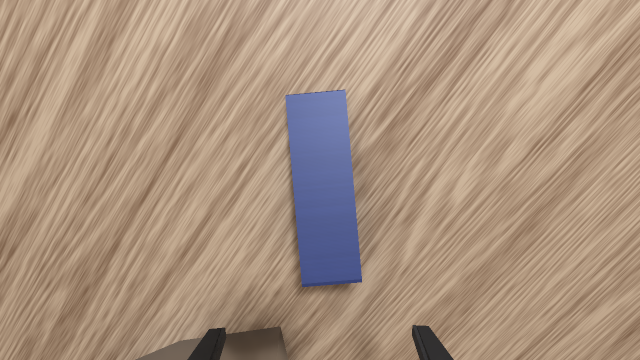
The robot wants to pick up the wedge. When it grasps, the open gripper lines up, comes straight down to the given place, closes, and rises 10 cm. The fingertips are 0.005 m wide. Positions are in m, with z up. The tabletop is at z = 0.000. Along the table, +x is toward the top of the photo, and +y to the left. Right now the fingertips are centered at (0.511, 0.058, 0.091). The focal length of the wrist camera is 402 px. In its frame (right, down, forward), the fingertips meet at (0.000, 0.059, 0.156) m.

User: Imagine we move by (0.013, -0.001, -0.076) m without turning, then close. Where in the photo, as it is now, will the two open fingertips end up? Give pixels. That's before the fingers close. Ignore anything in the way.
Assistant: (255, 221) and (384, 219)

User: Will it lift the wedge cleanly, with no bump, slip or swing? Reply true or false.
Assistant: true

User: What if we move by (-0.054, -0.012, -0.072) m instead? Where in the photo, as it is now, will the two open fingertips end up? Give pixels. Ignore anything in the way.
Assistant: (277, 326) and (397, 325)

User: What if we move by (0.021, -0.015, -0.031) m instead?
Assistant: (271, 245) and (433, 243)

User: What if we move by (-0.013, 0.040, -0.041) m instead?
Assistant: (164, 299) and (310, 297)
